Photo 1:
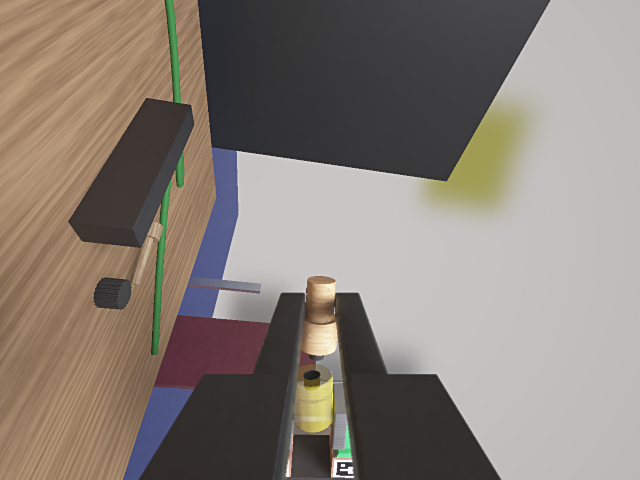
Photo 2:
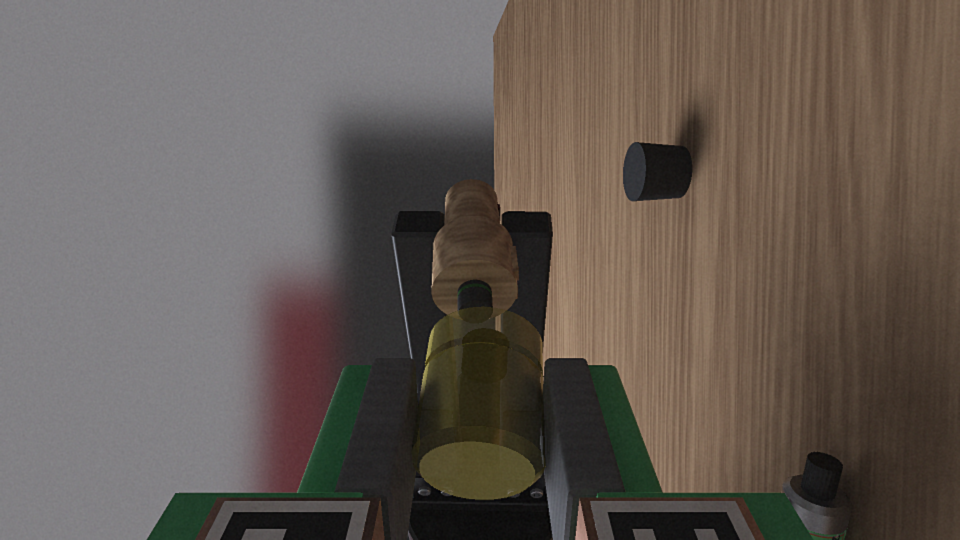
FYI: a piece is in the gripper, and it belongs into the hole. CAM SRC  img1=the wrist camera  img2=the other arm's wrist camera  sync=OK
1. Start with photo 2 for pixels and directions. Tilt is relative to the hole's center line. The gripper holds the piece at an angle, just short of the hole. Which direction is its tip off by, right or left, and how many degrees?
Right, 5.3 degrees
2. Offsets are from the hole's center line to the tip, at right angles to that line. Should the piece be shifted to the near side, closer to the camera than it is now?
Yes
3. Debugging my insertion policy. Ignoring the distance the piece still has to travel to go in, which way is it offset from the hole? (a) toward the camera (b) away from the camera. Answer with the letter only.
b
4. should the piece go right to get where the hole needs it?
yes
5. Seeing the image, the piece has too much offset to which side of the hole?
The left
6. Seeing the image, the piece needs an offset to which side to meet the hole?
The right
